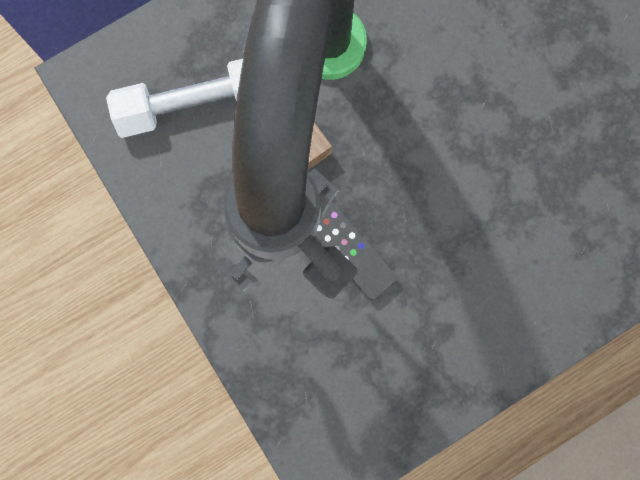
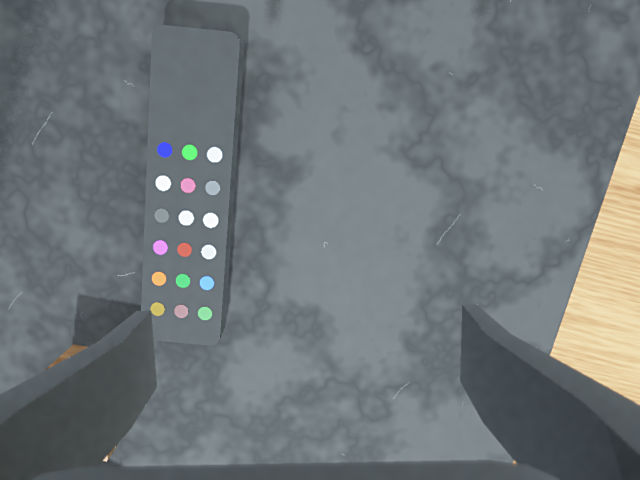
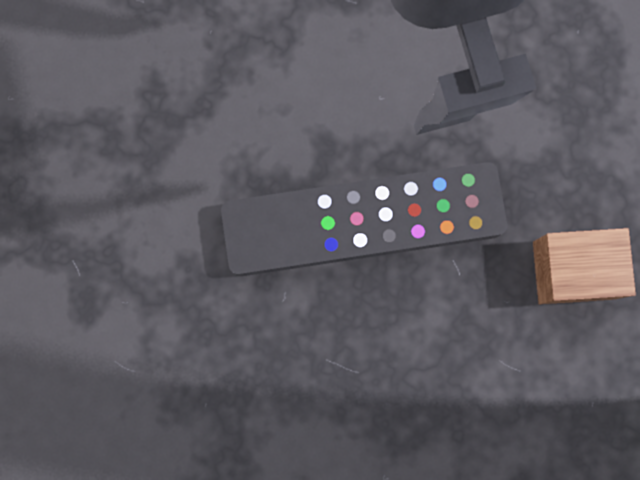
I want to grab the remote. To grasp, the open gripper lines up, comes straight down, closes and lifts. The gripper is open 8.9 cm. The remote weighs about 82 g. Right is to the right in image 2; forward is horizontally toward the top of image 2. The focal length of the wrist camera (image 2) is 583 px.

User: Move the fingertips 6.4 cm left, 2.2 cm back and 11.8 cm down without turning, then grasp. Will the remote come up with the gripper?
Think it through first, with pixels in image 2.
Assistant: Open fingertips: (93, 300) and (272, 297)
Their height above the table: 2.1 cm
Way in: clear.
Between the pads: nothing. They close 0.4 cm short of it.
Answer: No.

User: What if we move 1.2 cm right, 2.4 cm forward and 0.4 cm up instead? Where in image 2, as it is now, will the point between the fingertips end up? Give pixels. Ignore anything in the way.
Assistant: (350, 268)

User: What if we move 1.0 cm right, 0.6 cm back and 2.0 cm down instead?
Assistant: (338, 341)
